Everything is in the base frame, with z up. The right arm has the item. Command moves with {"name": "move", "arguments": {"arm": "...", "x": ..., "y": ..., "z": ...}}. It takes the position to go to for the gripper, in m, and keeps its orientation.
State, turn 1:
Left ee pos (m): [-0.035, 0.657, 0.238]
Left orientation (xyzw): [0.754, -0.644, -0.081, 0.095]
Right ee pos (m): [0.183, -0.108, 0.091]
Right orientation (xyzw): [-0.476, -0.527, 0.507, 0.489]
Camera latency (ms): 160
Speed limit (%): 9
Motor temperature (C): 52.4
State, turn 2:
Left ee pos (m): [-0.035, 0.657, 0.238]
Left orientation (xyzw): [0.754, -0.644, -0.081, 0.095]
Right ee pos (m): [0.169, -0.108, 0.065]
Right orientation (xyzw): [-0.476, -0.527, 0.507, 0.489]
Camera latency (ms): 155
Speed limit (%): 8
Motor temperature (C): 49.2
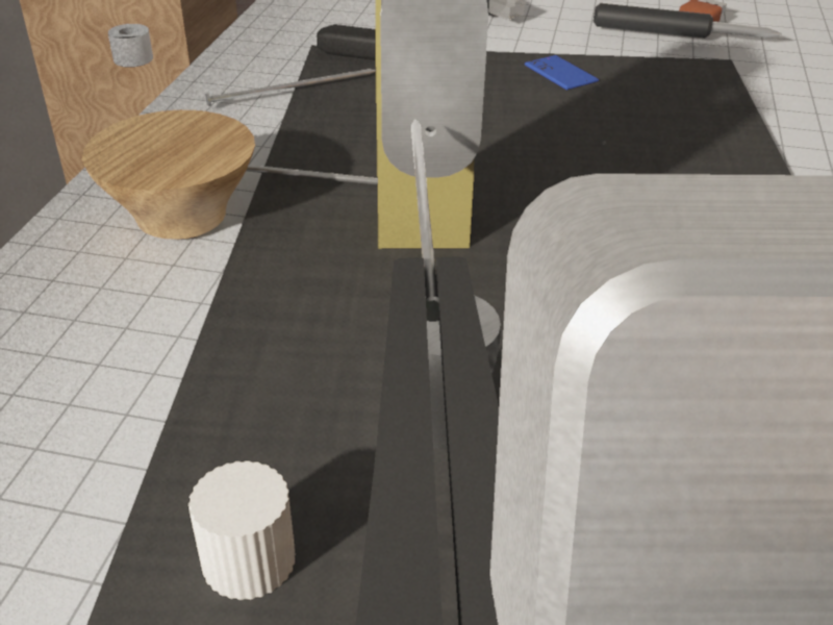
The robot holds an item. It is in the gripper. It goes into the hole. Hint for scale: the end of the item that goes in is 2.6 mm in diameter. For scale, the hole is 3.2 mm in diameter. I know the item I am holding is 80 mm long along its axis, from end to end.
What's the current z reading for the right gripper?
0.065 m
